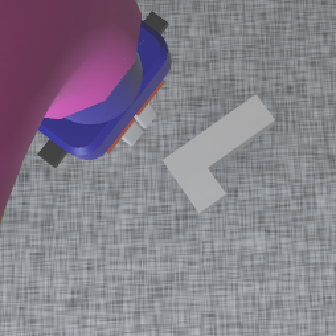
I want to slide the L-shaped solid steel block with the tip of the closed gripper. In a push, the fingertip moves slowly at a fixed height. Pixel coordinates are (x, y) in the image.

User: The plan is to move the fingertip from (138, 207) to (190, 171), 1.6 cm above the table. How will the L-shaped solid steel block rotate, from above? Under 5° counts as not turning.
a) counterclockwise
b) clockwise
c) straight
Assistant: c
